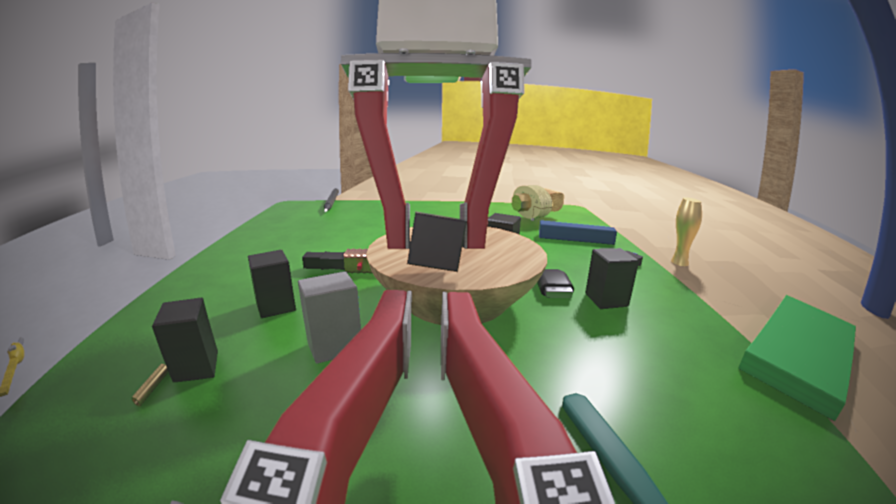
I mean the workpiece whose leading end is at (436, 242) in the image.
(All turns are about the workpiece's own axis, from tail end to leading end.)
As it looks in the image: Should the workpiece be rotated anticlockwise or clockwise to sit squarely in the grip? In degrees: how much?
9.6° anticlockwise

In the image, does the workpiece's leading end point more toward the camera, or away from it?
toward
